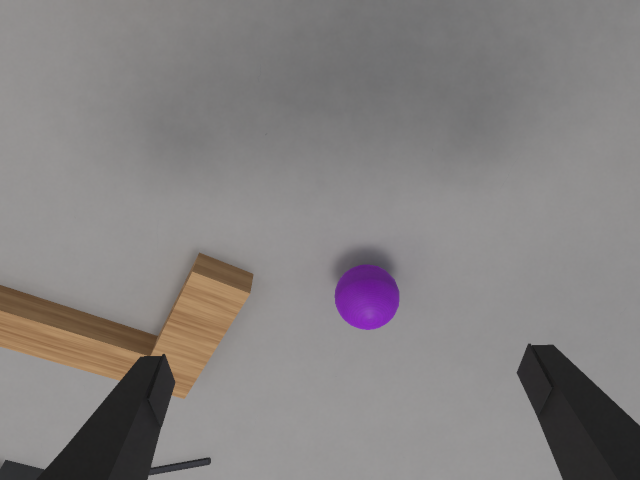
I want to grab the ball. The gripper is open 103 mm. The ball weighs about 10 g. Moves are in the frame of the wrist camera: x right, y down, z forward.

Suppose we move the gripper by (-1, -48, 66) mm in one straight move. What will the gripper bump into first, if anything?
Nothing
